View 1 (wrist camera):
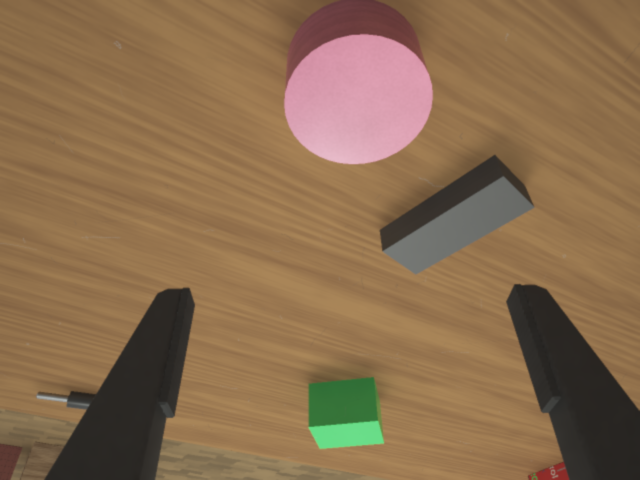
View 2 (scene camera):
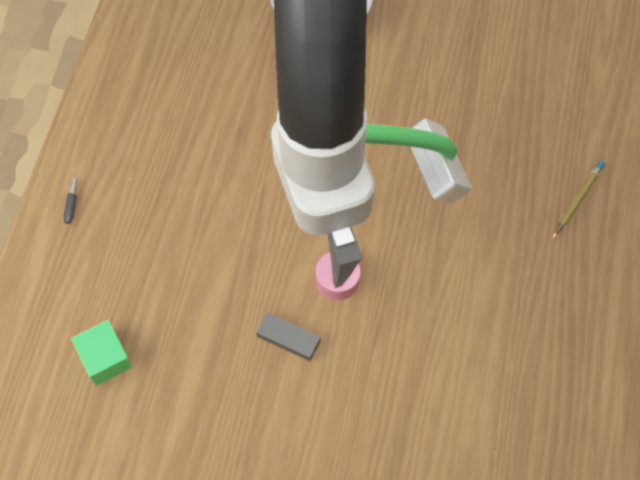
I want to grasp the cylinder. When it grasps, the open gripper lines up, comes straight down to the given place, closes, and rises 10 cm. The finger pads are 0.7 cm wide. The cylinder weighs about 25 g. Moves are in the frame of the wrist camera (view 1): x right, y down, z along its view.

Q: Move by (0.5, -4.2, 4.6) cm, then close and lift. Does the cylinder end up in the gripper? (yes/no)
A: no

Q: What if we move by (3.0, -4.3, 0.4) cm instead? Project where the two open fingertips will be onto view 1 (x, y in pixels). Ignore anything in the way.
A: (329, 106) and (635, 104)

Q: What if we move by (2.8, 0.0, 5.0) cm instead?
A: (319, 278) and (536, 275)

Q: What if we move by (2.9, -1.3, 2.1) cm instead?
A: (325, 238) and (591, 236)
